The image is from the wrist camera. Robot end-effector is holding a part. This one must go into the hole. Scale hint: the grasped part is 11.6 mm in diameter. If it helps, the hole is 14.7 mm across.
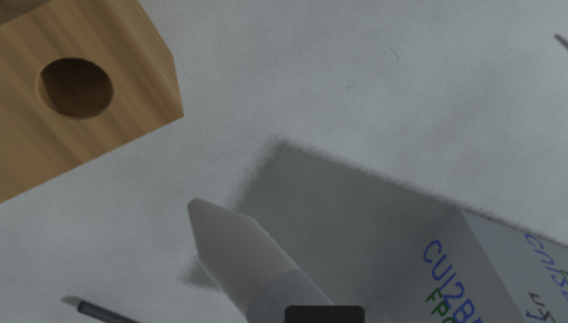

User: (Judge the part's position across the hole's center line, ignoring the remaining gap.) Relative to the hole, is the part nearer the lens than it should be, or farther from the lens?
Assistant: Nearer
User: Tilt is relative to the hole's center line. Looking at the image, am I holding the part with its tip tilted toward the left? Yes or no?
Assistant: Yes
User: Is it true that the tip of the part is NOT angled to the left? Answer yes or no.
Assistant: no
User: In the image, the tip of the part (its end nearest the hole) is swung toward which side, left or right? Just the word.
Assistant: left
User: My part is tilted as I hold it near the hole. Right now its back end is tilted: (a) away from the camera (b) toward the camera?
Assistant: a
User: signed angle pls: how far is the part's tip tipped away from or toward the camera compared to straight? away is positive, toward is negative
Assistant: -6°
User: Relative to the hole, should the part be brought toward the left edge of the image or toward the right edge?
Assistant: It should be brought toward the left edge.
